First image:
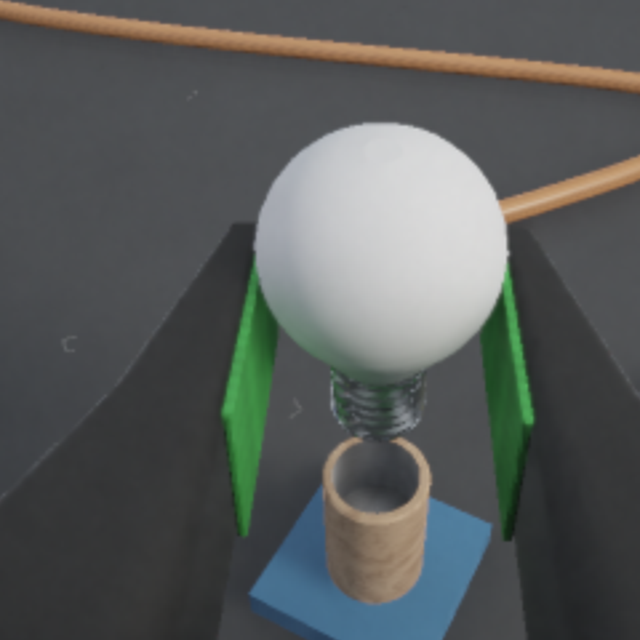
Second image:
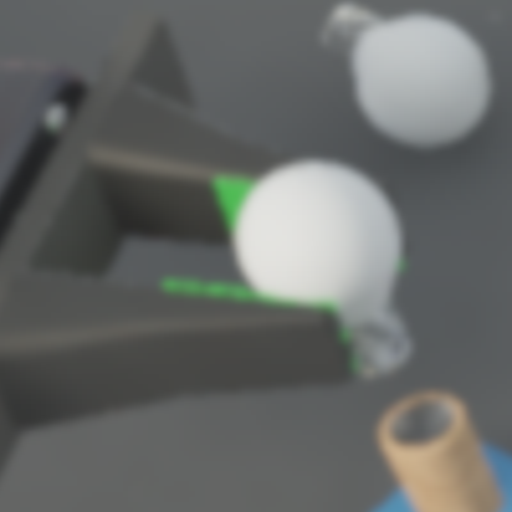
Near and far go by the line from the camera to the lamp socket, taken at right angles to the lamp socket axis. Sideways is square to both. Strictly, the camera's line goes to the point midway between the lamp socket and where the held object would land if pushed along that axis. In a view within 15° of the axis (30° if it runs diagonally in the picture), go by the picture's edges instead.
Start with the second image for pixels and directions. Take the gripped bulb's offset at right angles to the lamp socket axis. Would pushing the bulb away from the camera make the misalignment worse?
Yes

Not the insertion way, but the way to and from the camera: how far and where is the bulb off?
1.0 mm too far from the camera

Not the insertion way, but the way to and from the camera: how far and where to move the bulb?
1.0 mm closer to the camera

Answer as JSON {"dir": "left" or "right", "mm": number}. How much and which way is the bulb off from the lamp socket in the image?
{"dir": "left", "mm": 1.5}

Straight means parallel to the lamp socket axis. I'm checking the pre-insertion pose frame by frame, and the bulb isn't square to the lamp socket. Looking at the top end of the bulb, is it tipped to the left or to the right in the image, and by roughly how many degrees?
To the left, about 2°
